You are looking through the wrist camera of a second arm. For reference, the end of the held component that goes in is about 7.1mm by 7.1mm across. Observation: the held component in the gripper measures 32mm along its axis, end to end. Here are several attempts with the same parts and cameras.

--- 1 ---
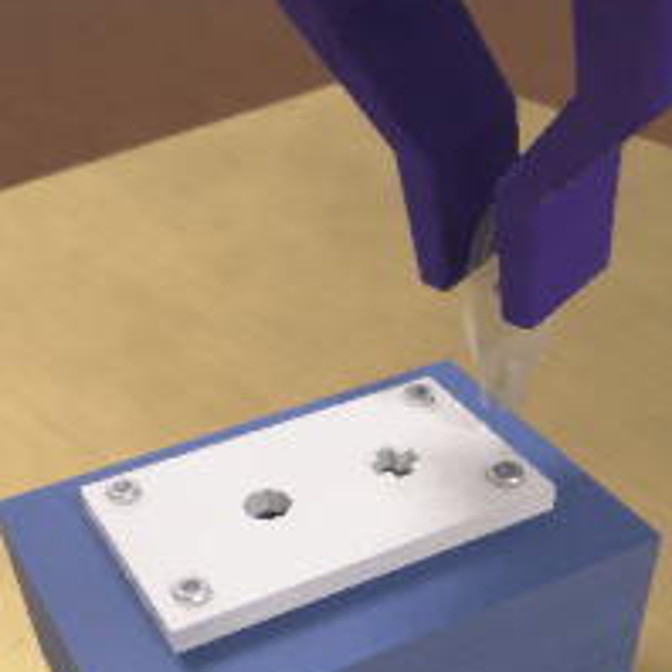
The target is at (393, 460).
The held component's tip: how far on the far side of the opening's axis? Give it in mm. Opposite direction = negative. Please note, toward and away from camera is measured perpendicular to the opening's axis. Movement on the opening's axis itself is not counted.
6.7
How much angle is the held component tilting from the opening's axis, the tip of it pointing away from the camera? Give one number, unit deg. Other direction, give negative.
0
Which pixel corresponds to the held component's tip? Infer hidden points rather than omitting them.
(502, 403)
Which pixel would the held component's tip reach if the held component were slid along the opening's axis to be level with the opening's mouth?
(499, 440)
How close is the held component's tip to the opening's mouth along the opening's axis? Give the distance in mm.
6.9 mm

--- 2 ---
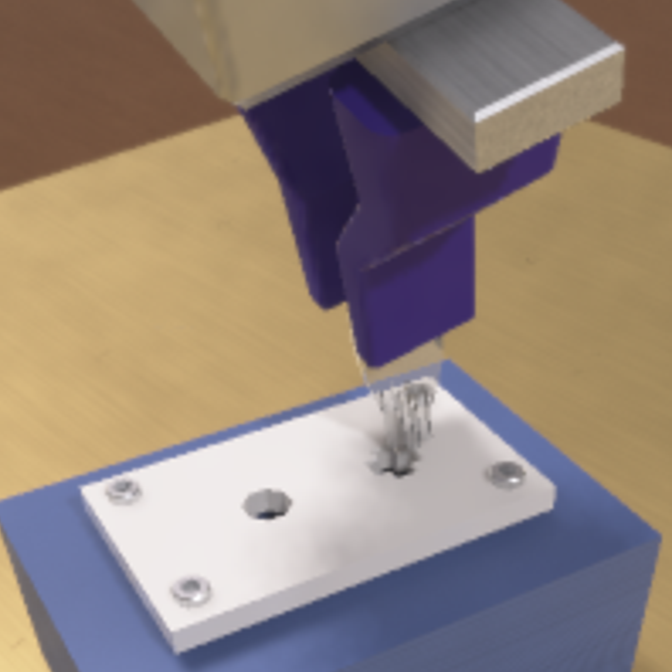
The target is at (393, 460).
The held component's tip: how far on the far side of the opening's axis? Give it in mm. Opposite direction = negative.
4.0
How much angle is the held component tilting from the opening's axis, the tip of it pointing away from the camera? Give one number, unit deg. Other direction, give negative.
-11
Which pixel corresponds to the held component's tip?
(409, 441)
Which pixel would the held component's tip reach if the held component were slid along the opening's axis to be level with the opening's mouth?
(409, 446)
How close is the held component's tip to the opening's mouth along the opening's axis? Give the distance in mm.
0.9 mm

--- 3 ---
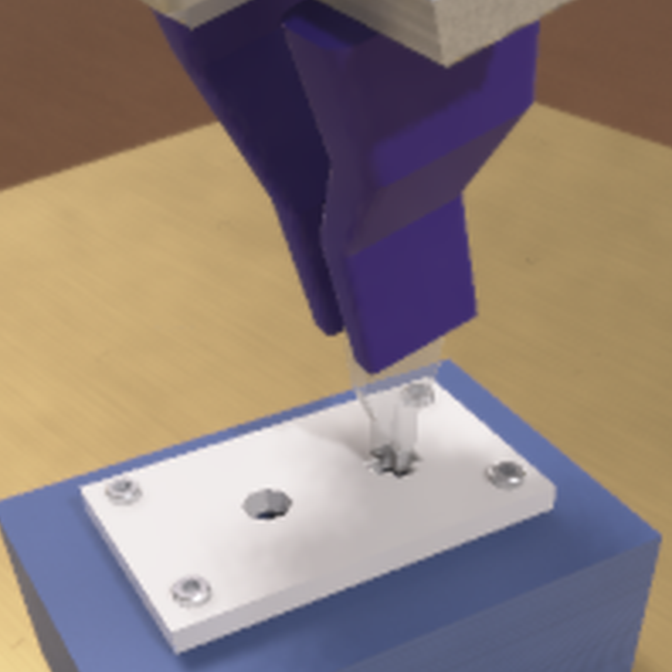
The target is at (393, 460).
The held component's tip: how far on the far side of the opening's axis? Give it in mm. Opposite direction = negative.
0.0
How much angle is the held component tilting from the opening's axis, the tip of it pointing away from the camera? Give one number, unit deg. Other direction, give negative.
0
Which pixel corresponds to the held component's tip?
(393, 446)
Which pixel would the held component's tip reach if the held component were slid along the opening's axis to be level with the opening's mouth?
(393, 460)
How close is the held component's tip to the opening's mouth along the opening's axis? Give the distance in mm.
2.8 mm

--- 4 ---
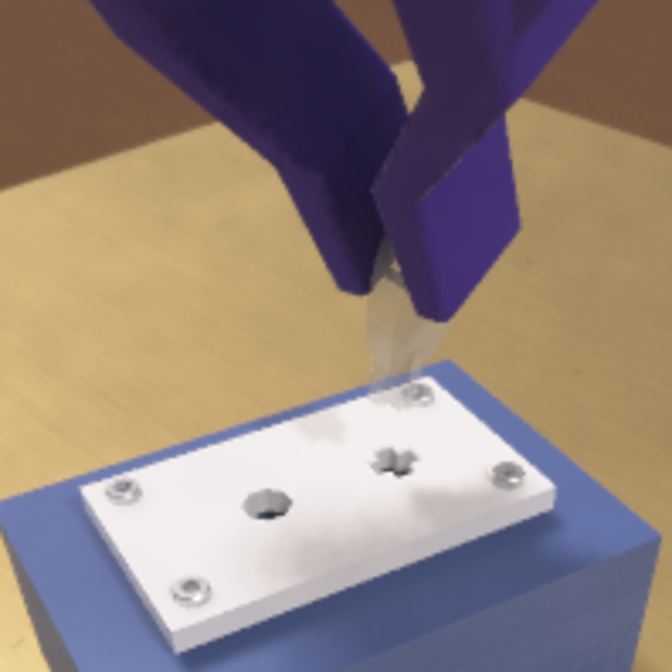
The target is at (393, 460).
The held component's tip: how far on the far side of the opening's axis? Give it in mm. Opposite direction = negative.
-5.3
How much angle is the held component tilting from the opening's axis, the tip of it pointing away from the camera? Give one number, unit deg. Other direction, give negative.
-1
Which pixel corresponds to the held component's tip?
(389, 398)
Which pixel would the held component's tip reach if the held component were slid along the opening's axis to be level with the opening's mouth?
(389, 480)
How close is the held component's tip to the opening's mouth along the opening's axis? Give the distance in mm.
14.9 mm

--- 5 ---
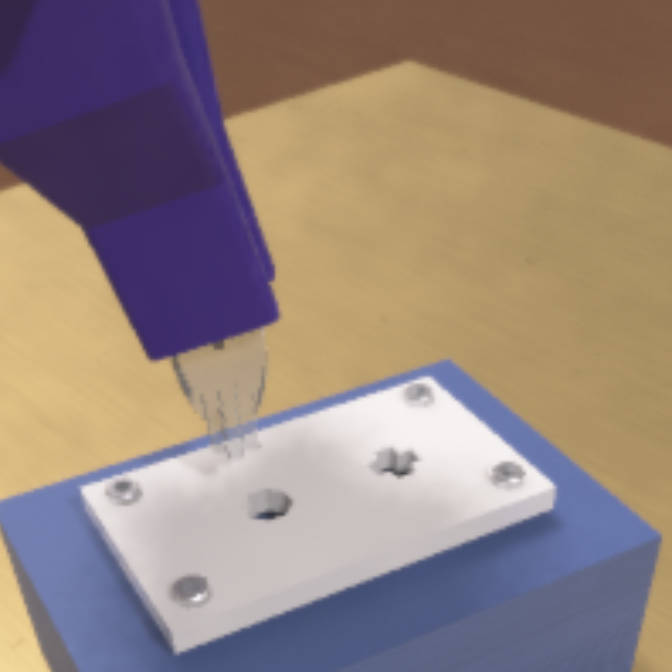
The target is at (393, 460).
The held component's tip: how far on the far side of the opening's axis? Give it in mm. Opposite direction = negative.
-5.0
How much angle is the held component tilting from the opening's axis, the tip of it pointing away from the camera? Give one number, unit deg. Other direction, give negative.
0
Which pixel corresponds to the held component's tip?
(235, 446)
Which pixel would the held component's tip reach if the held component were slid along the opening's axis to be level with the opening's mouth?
(241, 487)
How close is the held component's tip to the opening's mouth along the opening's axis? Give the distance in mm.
7.6 mm

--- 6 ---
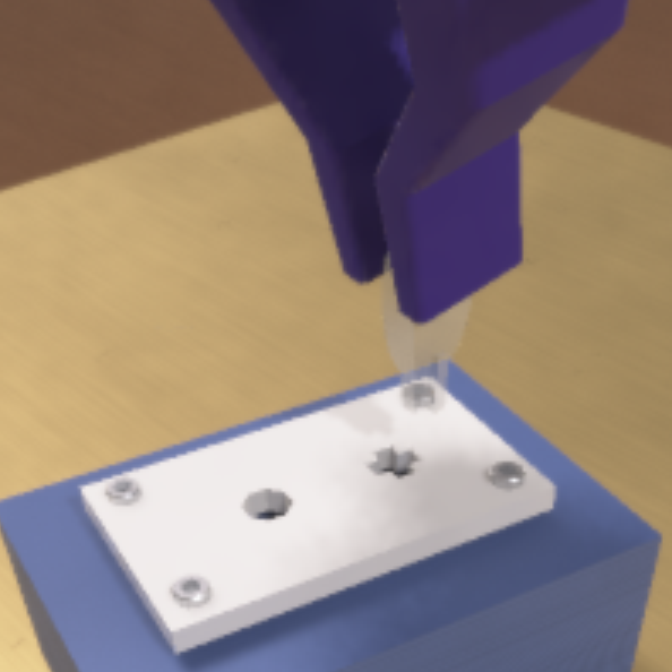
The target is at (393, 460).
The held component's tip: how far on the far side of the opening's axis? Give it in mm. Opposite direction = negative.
1.0
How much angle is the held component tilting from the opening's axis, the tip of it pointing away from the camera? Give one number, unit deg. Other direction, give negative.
0
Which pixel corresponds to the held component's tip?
(422, 401)
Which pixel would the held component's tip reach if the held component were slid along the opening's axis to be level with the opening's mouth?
(421, 457)
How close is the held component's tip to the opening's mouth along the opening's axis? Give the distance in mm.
10.3 mm

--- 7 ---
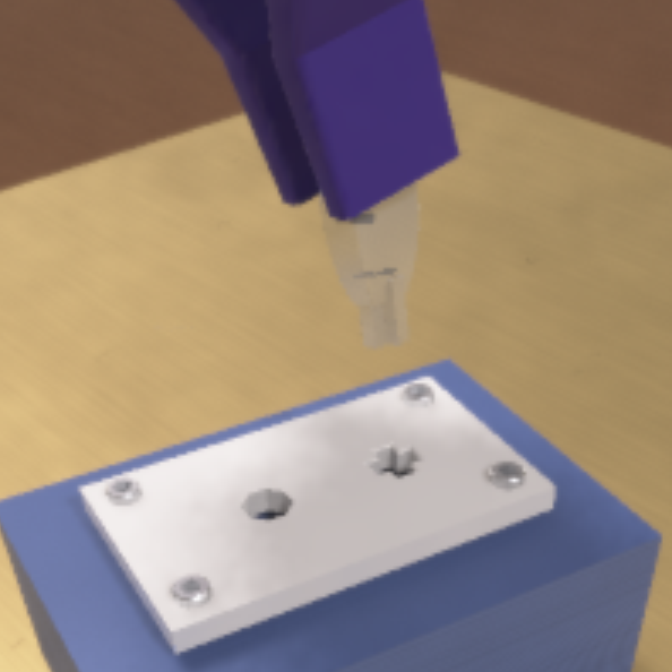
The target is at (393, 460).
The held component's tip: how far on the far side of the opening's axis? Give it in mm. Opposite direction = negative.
-1.0
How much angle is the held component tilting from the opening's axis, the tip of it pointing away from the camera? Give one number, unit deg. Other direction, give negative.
-11
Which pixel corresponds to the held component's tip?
(385, 340)
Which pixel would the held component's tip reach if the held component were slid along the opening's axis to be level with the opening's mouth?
(386, 464)
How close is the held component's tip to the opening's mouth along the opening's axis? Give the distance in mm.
21.9 mm
